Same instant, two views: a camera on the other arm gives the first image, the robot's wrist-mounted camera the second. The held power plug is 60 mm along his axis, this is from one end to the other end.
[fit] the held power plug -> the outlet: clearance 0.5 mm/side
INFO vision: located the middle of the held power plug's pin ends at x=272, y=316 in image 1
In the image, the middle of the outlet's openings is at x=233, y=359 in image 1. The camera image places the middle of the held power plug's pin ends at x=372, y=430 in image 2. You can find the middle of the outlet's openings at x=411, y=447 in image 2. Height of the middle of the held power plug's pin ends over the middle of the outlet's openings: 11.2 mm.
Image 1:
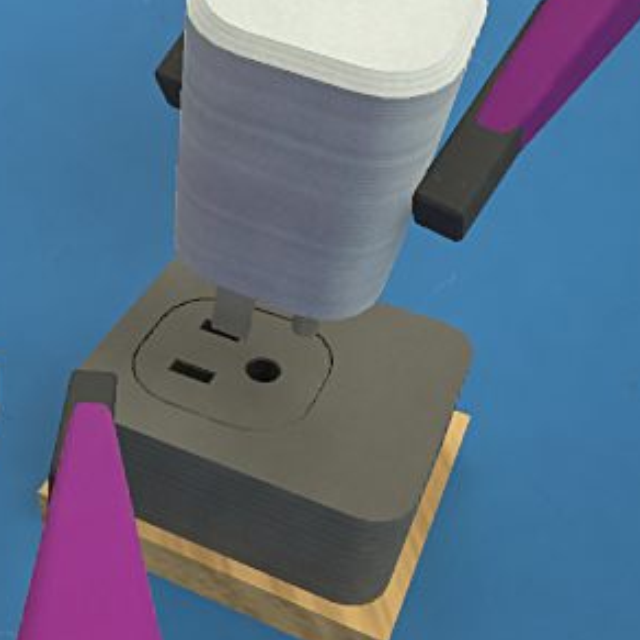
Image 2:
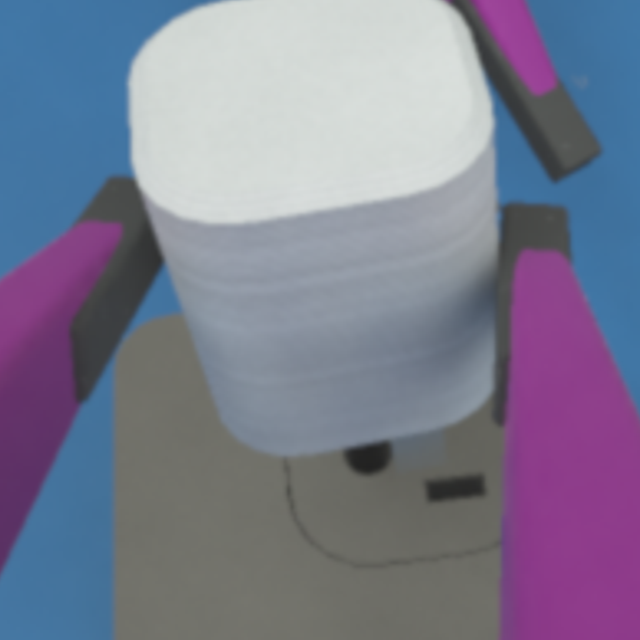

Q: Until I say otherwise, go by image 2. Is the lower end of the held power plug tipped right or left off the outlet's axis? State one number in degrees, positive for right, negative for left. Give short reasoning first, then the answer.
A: Lower end at x=372, y=430
50 mm back along its center line: x=321, y=157
If it were straight, that would be at x=388, y=225
The difference has a component of 77.6 px left
At about 10.57 px/mm, that's 77.6 / 10.57 = 7.3 mm
Its top leans asin(7.3 / 50) = 8° that way, so its lower end points right
Answer: 8

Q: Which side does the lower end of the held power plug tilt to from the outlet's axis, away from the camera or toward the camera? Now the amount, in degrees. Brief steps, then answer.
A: Lower end at x=372, y=430
50 mm back along its center line: x=321, y=157
If it were straight, that would be at x=388, y=225
The difference has a component of 66.8 px away from the camera
At about 8.74 px/mm, that's 66.8 / 8.74 = 7.6 mm
Its top leans asin(7.6 / 50) = 9° that way, so its lower end points toward the camera
Answer: Toward, 9 deg

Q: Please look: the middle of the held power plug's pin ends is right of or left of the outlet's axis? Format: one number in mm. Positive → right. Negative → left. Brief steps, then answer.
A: Lower end at x=372, y=430, outlet at x=411, y=447
Gap along the axis ≈ 11.2 mm
Pushed straight in, it lands at x=369, y=462
Its miss has a component of 39.8 px left
Scale that way ≈ 7.47 px/mm
Offset = 39.8 / 7.47 = 5.3 mm
Answer: -5.3

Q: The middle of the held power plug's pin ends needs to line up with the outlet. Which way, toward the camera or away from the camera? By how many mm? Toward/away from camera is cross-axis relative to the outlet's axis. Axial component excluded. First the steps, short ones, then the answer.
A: Image 2: lower end at x=372, y=430, outlet at x=411, y=447
Image 1: lower end at x=272, y=316, outlet at x=233, y=359
Let g be the gap along the axis, d the offset away from image 2's camera, and s the offset to the right in image 2
s ≈ -5.3 mm
In image 2 it looks 1.5 mm out along the axis: 0.37 g + 0.93 d + 0.04 s = 1.5
In image 1 it looks 7.9 mm out along the axis: 0.74 g - 0.56 d + 0.37 s = 7.9
Solving: g = 11.3 mm, d = -2.7 mm
Answer: Away, 2.7 mm
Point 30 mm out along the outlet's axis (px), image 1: x=246, y=217
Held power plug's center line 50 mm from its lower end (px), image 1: x=325, y=64
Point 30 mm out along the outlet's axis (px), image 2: x=426, y=351
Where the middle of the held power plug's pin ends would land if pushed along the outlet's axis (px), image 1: x=265, y=364

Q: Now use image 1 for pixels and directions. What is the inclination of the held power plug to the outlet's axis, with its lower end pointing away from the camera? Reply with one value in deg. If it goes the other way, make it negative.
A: 12
